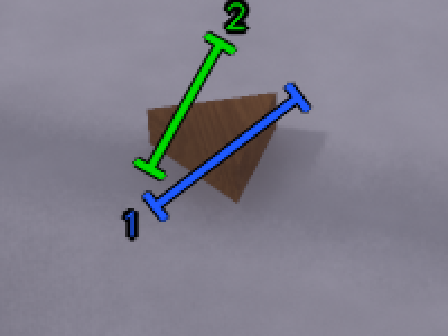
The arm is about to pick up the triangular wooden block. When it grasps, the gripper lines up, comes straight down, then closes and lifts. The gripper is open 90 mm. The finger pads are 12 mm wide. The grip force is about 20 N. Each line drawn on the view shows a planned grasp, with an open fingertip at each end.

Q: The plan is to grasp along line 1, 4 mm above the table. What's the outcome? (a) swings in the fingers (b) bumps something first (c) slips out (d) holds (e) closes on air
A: d
